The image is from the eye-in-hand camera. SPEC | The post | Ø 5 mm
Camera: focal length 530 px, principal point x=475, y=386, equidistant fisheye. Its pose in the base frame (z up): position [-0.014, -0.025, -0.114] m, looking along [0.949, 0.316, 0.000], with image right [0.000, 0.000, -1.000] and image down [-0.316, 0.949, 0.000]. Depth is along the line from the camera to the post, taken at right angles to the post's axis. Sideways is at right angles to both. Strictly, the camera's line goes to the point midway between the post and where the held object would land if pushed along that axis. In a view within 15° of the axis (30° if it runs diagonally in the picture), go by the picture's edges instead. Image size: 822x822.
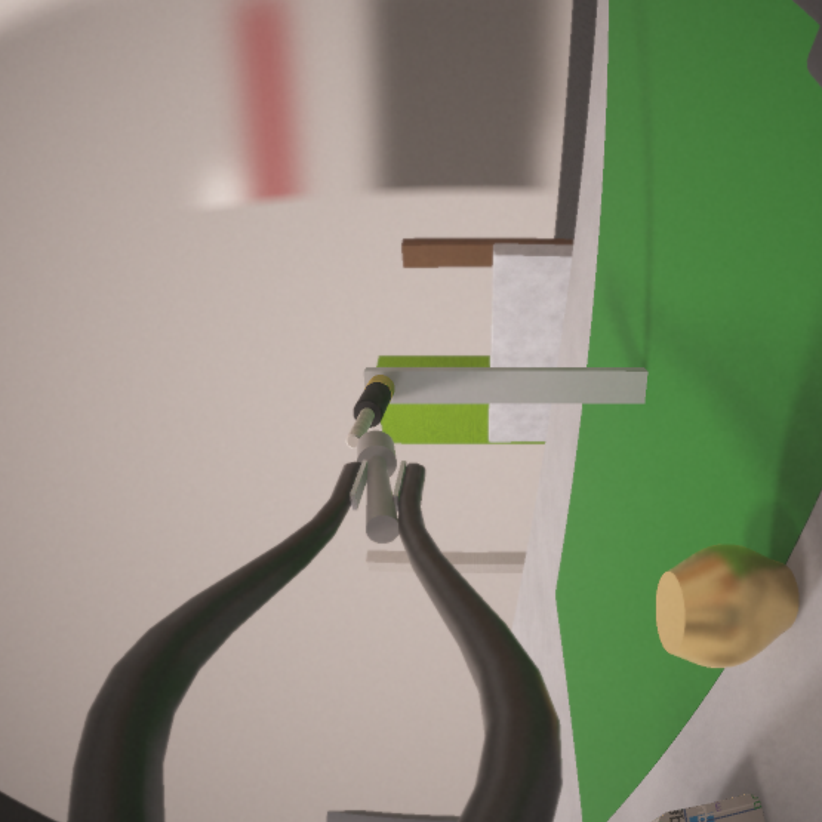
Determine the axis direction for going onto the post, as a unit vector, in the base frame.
[1.00, 0.00, 0.00]
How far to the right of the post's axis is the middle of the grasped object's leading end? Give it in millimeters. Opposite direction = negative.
7
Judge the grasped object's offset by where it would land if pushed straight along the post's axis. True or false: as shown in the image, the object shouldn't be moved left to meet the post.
False
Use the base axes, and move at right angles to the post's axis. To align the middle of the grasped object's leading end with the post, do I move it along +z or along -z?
+z
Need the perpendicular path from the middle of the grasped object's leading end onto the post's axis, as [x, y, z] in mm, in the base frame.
[0.0, -0.3, 7.3]
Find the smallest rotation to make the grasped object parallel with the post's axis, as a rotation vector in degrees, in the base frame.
[0, 12, 1]
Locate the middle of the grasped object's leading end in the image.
x=375, y=447
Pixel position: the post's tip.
x=353, y=441
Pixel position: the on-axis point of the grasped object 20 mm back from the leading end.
x=378, y=480
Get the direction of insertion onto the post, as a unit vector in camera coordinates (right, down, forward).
[0.00, -0.32, 0.95]
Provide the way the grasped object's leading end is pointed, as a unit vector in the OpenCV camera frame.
[-0.21, -0.32, 0.93]
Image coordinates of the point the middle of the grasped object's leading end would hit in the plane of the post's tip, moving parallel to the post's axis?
x=377, y=443
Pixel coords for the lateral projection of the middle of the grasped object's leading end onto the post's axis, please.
x=351, y=446
